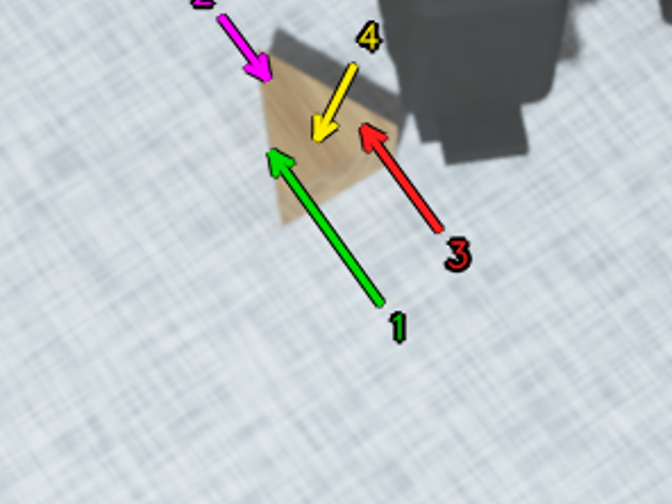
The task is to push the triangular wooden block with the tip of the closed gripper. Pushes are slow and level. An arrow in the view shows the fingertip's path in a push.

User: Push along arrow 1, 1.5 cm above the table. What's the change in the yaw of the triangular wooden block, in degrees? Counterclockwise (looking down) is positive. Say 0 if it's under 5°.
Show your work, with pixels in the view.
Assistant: The push goes from (380, 303) to (272, 153).
In the view, it goes mostly up.
The center of mass is at (311, 140). Projected to the push's height, it's at (311, 135).
The push's line passes left of the center of mass.
Pushing up, left of the center of mass, turns it clockwise.
Answer: -40
